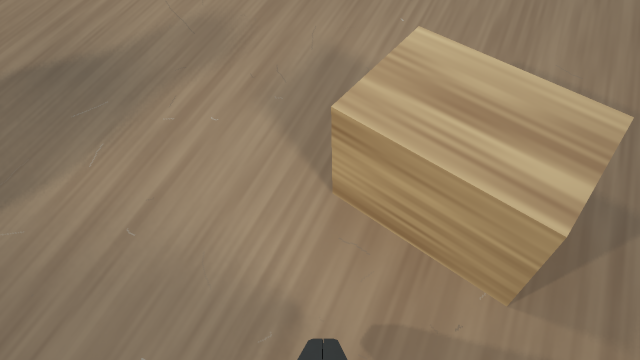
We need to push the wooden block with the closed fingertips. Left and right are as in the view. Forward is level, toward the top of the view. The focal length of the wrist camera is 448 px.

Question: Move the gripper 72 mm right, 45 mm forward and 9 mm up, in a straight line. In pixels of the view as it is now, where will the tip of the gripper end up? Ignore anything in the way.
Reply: [562, 180]

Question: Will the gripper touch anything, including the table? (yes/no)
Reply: yes

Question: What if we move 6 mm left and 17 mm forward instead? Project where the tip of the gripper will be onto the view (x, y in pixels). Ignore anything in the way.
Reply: [300, 284]
